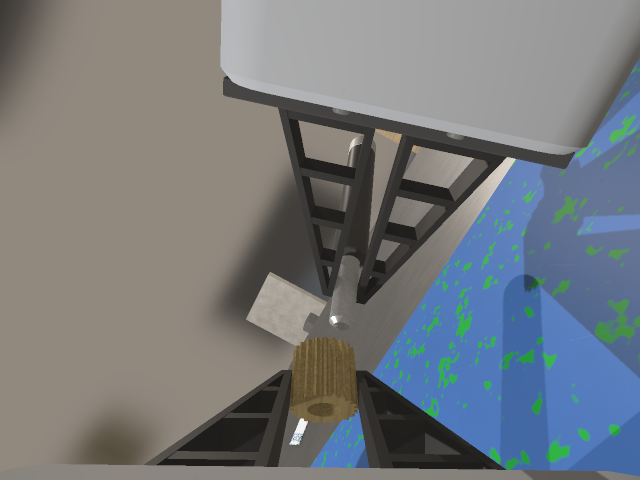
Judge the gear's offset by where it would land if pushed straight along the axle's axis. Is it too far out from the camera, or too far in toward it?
Too far out from the camera, 4 mm.
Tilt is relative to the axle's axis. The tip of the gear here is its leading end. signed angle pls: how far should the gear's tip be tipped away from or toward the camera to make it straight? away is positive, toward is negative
-5°
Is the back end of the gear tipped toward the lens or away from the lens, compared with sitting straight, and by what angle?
Toward the lens, 5°
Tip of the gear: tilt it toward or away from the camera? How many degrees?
Toward, 5°
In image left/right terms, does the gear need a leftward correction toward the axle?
No
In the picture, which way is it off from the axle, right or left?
left
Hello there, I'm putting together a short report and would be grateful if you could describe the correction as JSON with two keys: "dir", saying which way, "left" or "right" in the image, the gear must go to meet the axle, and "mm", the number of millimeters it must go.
{"dir": "right", "mm": 5}
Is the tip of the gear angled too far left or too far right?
Too far left
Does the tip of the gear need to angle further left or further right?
Further right
